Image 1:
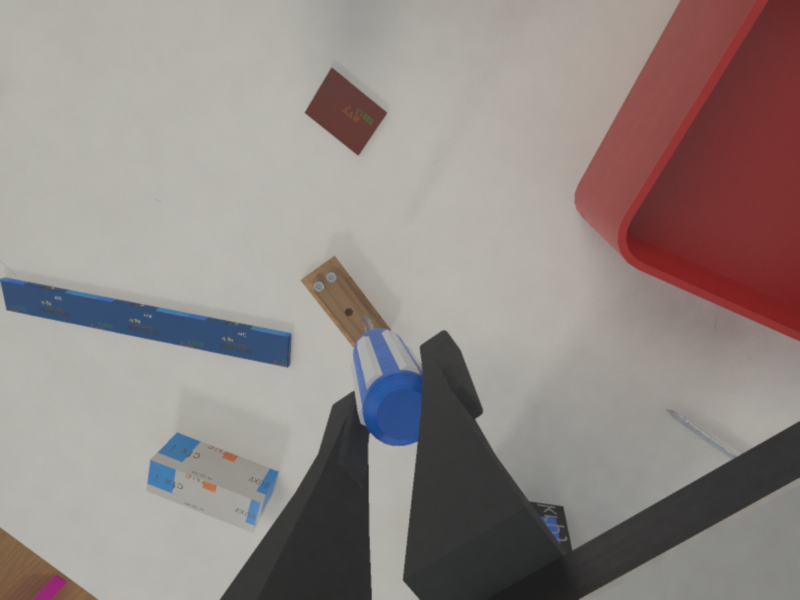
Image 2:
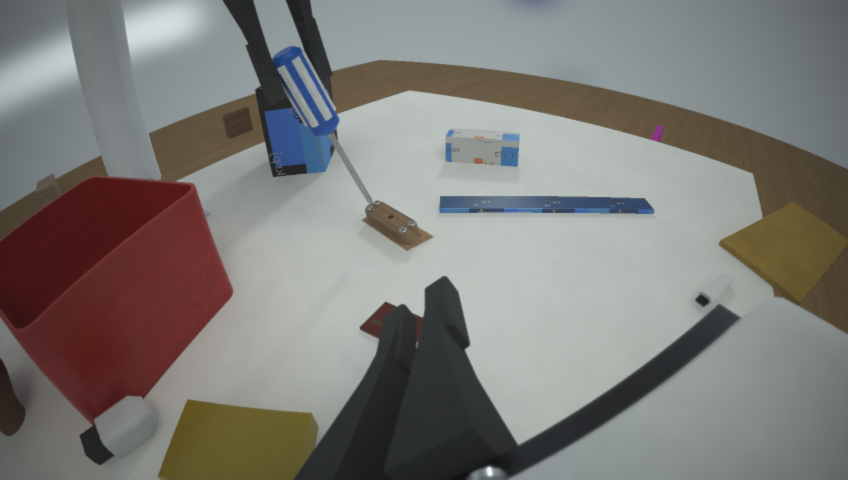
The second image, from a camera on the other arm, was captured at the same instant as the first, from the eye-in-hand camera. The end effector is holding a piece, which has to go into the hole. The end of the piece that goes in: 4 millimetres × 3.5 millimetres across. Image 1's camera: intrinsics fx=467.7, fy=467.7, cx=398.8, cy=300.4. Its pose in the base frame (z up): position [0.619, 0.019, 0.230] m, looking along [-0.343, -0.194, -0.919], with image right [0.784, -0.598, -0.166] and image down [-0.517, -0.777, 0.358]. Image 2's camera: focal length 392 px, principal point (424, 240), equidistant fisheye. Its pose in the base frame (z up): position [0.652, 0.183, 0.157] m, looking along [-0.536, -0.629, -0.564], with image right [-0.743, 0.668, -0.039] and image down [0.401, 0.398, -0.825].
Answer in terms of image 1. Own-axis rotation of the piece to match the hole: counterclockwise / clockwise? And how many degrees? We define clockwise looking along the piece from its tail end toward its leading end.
Hard to tell from this view: somewhere between 25 deg clockwise and 7 deg counterclockwise. A closer look or another angle would help.

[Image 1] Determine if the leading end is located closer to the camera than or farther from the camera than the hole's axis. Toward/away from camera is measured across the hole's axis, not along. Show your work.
Image 1: leading end at (365, 318), hole at (349, 312)
Image 2: leading end at (370, 201), hole at (390, 216)
Let g be the gap along the axis, d the offset away from image 1's camera, and s the offset to the right in image 1
s ≈ 8.8 mm
In image 1 it looks 0.1 mm out along the axis: 0.29 g + 0.96 d - 0.06 s = 0.1
In image 2 it looks 14.5 mm out along the axis: 0.8 g + 0.54 d + 0.27 s = 14.5
Solving: g = 18.5 mm, d = -4.9 mm
=> Closer

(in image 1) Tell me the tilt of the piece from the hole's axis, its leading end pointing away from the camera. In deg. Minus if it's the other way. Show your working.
Leading end at (365, 318)
50 mm back along its center line: (375, 343)
If it were straight, that would be at (356, 355)
The difference has a component of 16.4 px closer to the camera
At about 2.49 px/mm, that's 16.4 / 2.49 = 6.6 mm
Its tail end leans asin(6.6 / 50) = 8° that way, so its leading end points farther from the camera
=> 8
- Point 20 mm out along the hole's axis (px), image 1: (344, 323)
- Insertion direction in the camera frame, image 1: [0.00, -0.24, 0.97]
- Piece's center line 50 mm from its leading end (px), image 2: (337, 146)
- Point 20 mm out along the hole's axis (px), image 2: (383, 195)
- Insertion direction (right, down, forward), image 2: [0.20, 0.72, 0.66]
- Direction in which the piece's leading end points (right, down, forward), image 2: [0.32, 0.62, 0.71]
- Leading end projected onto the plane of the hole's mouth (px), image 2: (377, 221)
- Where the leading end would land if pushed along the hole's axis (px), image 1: (367, 308)

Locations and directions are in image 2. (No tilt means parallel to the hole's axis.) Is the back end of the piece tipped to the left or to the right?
left
